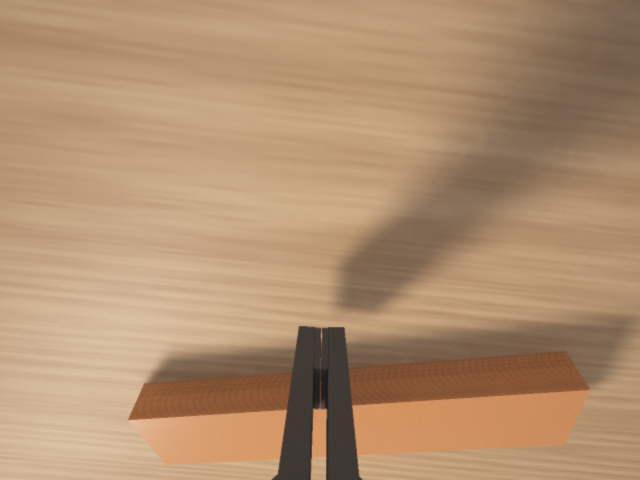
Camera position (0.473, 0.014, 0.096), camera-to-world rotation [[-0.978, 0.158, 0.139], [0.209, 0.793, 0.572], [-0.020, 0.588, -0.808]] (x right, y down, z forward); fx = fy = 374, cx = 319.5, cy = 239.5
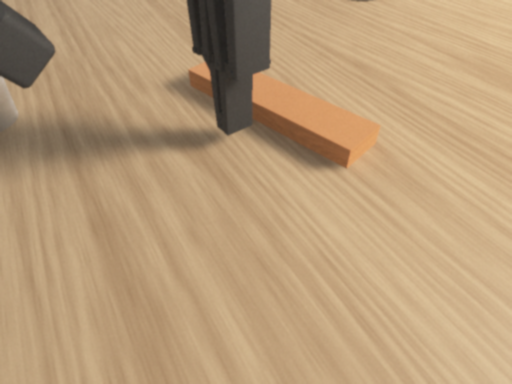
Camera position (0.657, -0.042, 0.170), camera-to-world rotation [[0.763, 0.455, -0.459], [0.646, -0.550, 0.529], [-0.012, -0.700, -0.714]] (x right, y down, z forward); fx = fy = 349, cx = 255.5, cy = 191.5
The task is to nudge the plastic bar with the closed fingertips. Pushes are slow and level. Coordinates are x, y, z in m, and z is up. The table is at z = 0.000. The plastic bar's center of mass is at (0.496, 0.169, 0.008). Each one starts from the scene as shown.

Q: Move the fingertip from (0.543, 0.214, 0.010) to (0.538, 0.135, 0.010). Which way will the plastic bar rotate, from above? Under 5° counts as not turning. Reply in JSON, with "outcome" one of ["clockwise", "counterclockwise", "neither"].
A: {"outcome": "clockwise"}

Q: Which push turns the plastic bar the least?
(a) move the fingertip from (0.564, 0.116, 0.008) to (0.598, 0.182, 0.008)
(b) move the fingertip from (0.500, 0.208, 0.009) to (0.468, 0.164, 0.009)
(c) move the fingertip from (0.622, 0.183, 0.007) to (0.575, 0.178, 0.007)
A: (c)

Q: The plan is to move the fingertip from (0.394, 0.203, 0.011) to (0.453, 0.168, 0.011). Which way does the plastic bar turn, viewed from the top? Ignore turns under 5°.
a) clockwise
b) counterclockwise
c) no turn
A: b

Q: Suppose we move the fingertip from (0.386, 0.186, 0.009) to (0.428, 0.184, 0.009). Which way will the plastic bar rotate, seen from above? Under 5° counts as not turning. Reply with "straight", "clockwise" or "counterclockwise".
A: straight

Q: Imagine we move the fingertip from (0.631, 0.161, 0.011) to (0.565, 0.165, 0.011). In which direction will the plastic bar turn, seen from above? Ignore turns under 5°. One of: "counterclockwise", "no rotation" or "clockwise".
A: no rotation
